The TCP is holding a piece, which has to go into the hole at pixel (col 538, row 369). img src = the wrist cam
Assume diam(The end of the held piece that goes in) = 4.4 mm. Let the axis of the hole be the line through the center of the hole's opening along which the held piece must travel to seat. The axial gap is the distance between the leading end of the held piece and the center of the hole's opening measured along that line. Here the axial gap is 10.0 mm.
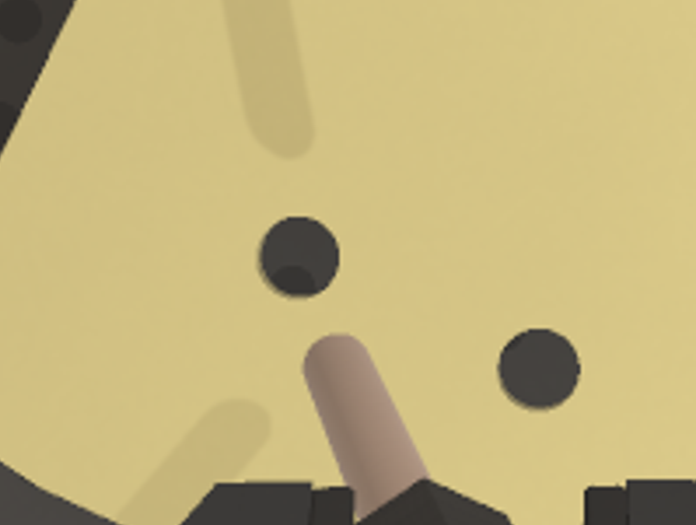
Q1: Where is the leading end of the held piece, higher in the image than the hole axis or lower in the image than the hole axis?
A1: higher
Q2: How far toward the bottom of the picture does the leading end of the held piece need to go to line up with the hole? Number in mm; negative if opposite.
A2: 1.8
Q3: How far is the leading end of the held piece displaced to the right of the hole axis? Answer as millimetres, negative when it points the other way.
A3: -12.7
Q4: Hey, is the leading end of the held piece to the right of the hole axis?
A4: no
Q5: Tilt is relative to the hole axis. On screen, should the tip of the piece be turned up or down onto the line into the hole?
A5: down
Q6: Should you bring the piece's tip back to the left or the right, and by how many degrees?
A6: The right, 14°
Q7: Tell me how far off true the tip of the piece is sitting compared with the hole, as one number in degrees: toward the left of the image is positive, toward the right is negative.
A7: 14°
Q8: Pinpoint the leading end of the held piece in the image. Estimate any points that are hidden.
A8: (336, 365)
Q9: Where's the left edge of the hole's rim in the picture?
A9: (497, 370)
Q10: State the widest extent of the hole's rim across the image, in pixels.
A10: 84
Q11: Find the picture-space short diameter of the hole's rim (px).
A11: 82
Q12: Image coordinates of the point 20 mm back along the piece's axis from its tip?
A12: (373, 449)
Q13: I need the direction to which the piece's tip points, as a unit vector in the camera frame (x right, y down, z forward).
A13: [-0.28, -0.07, 0.96]
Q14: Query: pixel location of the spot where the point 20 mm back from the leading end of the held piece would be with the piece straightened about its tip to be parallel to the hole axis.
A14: (286, 414)
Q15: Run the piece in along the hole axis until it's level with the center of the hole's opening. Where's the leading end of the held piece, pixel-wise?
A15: (356, 344)
